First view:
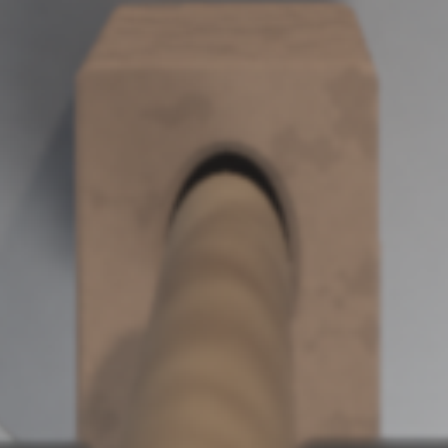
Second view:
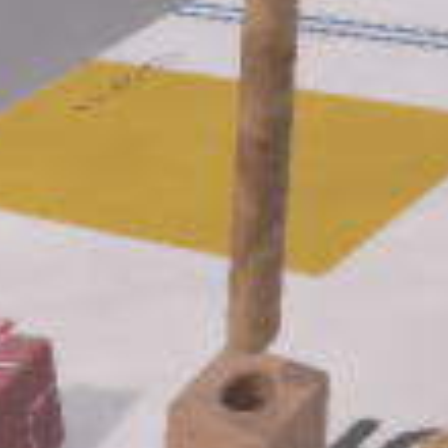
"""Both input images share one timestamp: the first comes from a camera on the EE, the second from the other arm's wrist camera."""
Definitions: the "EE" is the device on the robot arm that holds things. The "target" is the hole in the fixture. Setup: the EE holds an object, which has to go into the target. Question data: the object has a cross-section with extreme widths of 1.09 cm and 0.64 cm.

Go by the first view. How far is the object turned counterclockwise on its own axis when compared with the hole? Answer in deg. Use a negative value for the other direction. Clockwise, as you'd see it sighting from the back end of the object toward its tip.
0
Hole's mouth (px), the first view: [227, 258]
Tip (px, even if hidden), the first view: [226, 282]
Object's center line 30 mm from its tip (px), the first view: [215, 398]
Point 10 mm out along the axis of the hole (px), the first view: [225, 290]
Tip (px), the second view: [252, 340]
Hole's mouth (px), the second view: [249, 388]
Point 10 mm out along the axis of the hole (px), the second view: [253, 326]
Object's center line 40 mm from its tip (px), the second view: [267, 77]
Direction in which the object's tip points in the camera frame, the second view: [-0.01, 0.95, 0.32]
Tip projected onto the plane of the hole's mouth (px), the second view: [249, 388]
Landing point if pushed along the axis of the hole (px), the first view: [227, 258]
